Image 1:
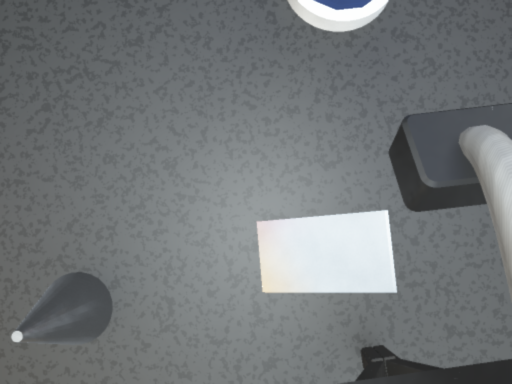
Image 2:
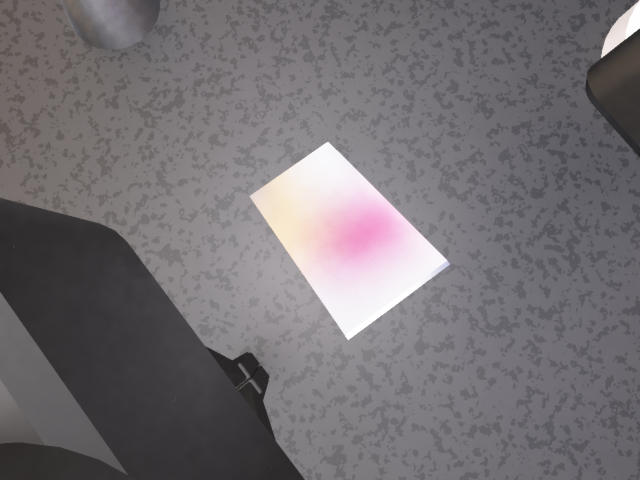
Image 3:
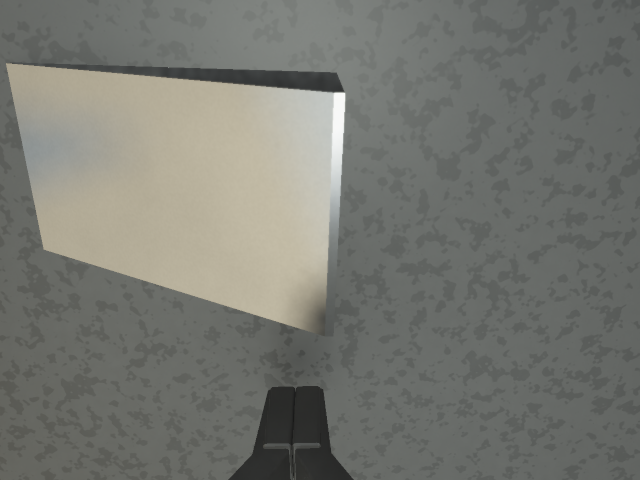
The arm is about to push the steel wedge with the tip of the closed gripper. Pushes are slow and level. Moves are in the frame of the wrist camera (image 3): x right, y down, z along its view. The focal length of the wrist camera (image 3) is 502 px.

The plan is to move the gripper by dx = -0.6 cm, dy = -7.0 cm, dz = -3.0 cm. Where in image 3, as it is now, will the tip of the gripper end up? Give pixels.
(269, 185)

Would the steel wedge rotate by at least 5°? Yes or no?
Yes

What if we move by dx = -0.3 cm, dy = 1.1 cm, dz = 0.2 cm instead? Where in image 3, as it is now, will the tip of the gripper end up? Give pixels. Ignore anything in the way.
(288, 433)

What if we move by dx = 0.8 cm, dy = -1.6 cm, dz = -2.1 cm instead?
(319, 372)

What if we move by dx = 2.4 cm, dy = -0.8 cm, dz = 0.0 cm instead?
(367, 381)

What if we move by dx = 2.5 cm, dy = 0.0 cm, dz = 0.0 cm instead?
(370, 404)

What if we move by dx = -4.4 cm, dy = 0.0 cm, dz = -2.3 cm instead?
(139, 430)
